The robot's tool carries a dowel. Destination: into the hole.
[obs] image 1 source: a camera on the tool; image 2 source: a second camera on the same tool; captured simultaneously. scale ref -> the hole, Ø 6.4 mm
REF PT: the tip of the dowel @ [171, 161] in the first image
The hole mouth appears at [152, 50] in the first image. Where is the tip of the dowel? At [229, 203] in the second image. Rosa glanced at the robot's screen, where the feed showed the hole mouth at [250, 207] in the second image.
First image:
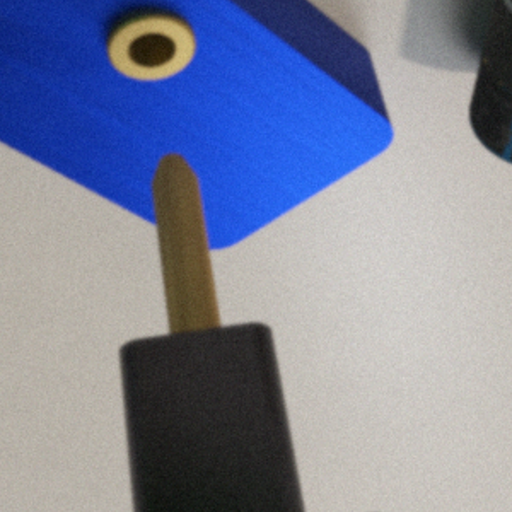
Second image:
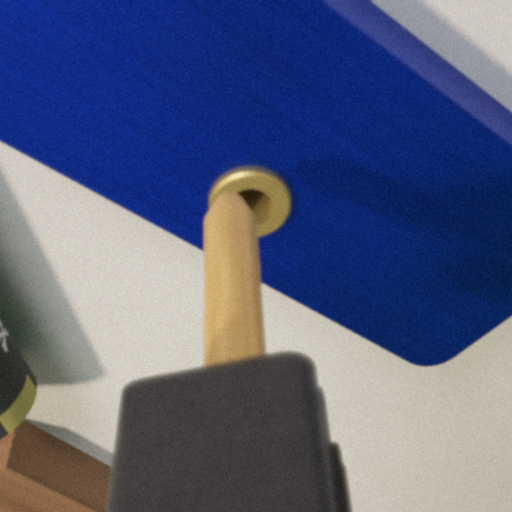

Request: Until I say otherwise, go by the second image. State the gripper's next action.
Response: Tilt the dowel's rear end 2° nearer to the camera, pivoting on its tip. Shift the dowel 2.6 mm to the right and 9.1 mm further from the camera. Then push it straight in.
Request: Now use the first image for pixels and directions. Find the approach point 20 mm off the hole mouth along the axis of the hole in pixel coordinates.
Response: [168, 170]
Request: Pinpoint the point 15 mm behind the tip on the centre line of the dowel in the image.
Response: [184, 253]
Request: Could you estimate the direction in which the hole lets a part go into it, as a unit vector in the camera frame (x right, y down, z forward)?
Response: [-0.14, -0.78, 0.61]
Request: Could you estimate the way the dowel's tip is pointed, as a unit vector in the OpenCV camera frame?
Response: [-0.14, -0.75, 0.64]
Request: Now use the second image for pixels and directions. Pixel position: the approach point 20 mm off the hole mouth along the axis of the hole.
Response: [256, 311]
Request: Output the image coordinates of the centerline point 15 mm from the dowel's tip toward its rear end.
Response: [232, 295]
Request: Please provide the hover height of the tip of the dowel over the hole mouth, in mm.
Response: 10.9 mm
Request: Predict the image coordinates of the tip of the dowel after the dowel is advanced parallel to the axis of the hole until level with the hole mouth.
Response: [228, 152]
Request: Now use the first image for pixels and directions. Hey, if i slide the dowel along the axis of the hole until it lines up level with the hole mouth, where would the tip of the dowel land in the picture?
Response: [163, 99]
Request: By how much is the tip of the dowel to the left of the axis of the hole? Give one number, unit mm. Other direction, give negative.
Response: -0.6
